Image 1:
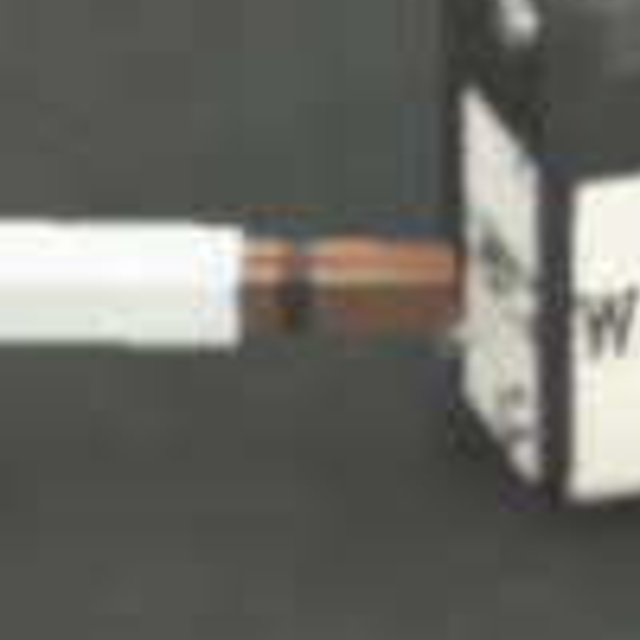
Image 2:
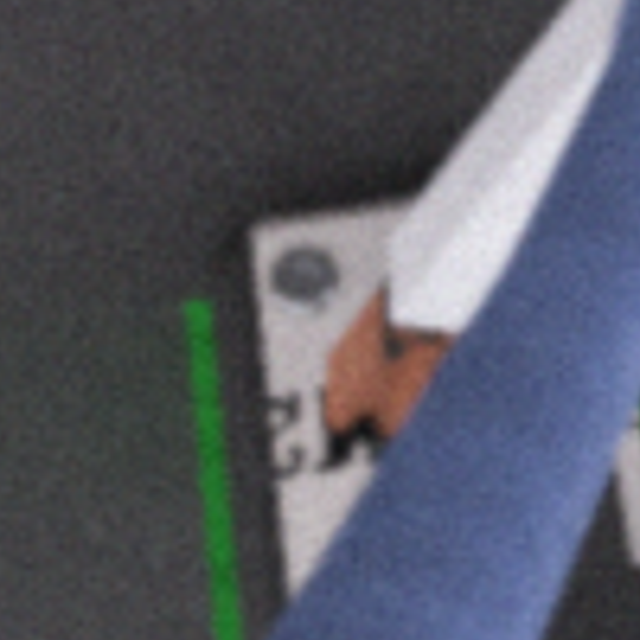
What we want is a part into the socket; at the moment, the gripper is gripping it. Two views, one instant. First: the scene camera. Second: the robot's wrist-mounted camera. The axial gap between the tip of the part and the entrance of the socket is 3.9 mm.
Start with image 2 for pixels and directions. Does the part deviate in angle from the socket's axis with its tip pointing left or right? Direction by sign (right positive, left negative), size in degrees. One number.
-21.3
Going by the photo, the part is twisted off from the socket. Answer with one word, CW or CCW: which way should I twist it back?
CCW
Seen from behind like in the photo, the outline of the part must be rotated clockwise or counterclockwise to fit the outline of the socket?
counterclockwise
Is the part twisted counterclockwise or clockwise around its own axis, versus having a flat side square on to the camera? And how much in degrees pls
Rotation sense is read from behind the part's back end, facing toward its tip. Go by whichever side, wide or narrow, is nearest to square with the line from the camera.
35.9 degrees counterclockwise
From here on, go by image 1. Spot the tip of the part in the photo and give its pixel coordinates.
(452, 291)
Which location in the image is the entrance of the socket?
(509, 283)
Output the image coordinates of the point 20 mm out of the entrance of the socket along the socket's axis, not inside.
(217, 328)
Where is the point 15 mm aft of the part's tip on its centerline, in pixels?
(224, 286)
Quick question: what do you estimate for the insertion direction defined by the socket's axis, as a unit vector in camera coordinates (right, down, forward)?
[0.94, -0.16, 0.29]
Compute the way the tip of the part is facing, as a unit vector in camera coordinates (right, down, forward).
[1.00, 0.02, -0.03]
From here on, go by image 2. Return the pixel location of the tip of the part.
(361, 395)
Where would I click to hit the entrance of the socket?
(363, 420)
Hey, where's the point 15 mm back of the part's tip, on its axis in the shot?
(455, 279)
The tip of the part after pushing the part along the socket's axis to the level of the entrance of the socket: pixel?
(364, 421)
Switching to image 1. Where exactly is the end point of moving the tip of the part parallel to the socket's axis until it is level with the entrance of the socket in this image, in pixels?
(509, 282)
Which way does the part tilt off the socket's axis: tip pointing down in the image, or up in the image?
Down
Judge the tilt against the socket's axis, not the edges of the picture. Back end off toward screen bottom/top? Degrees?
Toward screen top, 9.9°
